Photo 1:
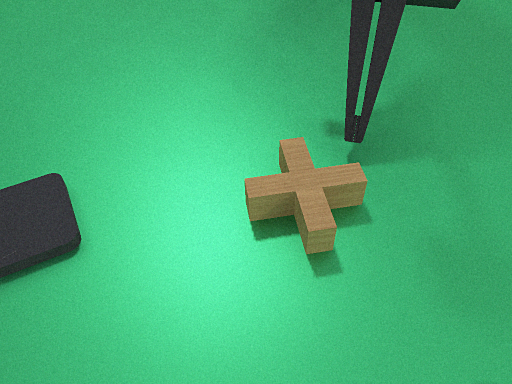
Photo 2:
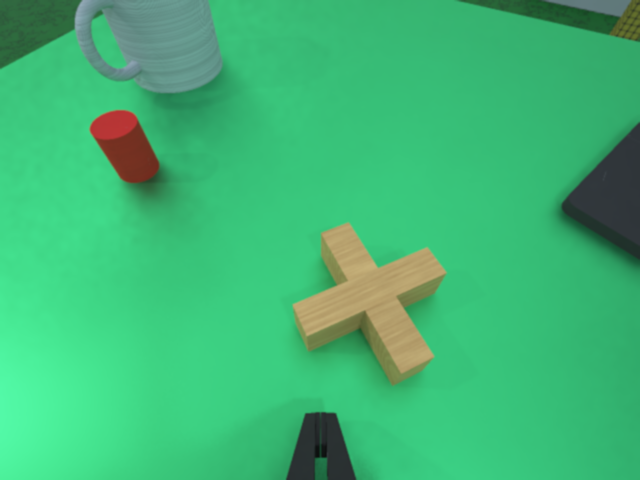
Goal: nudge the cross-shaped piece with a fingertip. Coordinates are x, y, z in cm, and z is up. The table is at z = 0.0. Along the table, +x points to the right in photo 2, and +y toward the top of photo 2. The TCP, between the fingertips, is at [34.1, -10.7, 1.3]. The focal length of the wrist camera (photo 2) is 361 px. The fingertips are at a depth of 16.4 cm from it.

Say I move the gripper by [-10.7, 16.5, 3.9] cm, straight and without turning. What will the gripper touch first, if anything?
Nothing

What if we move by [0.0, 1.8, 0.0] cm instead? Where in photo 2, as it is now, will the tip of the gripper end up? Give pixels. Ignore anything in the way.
[320, 375]
